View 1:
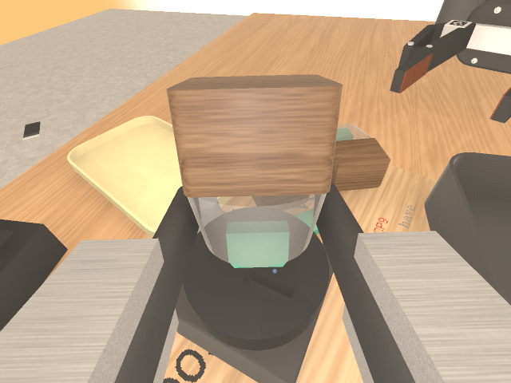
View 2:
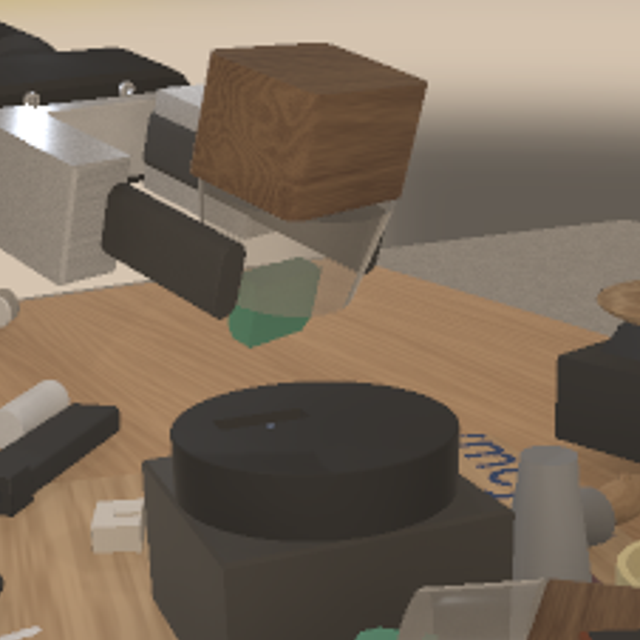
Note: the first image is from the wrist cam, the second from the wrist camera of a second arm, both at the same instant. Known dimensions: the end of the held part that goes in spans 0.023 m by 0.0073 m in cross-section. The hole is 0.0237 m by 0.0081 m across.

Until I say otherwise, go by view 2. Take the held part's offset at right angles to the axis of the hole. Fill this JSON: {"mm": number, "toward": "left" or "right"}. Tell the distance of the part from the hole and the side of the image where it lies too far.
{"mm": 2.3, "toward": "right"}

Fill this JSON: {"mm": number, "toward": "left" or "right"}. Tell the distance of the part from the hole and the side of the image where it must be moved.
{"mm": 2.3, "toward": "left"}

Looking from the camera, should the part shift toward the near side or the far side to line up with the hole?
Near side

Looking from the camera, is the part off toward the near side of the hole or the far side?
Far side

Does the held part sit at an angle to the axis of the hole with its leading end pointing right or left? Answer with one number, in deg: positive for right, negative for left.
-12

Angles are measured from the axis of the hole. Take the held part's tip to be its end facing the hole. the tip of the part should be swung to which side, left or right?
right

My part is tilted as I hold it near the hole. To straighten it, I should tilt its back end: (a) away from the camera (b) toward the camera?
a

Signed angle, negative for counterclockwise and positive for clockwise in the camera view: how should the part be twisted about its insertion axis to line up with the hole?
29°
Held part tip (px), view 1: [258, 261]
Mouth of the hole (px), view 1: [268, 283]
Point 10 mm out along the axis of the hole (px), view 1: [268, 272]
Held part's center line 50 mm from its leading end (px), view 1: [255, 141]
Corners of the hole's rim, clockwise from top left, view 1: [249, 266], [296, 287], [289, 303], [241, 280]
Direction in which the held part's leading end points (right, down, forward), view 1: [0.02, 0.88, 0.47]
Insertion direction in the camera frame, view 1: [0.03, 0.70, 0.71]
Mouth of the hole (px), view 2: [261, 419]
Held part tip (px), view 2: [267, 334]
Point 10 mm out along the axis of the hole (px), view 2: [259, 380]
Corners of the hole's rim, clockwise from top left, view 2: [210, 421], [299, 408], [311, 417], [220, 430]
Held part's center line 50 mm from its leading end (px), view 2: [306, 140]
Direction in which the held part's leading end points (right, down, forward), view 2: [-0.19, 0.87, 0.46]
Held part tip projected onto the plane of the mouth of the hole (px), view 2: [270, 414]
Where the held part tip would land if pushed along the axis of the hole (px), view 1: [259, 285]

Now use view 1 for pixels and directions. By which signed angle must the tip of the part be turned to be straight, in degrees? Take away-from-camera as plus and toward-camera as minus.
+17°
